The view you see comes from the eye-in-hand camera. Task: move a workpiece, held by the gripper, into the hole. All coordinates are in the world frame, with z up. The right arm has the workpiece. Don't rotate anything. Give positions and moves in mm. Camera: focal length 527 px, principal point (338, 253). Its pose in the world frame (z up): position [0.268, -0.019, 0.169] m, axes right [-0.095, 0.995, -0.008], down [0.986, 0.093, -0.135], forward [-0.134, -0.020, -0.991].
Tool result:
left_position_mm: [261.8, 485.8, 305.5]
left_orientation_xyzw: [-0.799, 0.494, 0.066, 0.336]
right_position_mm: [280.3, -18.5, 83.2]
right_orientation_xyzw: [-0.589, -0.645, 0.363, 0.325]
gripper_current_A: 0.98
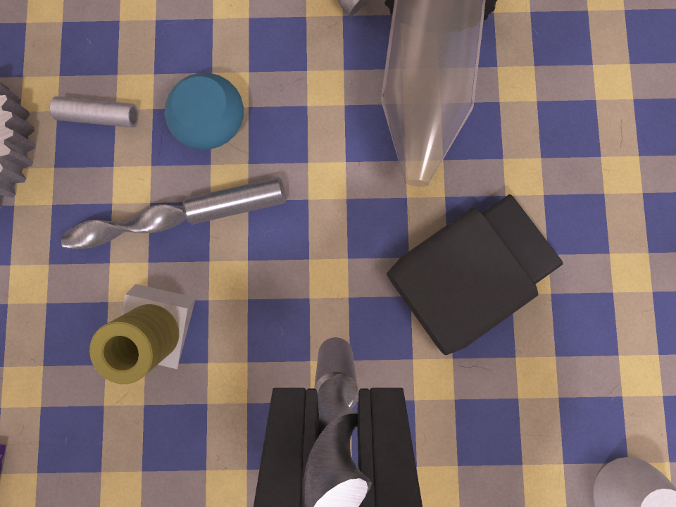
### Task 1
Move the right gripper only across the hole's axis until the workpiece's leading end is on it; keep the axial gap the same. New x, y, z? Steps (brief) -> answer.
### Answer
Now at [280.3, -18.5, 83.2]
Move by [8.4, -59.2, -4.7]
x: 280.3 + 8.4 = 288.7
y: -18.5 - 59.2 = -77.7
z: 83.2 - 4.7 = 78.5
=> [288.7, -77.7, 78.5]
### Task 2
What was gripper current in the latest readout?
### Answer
0.98 A
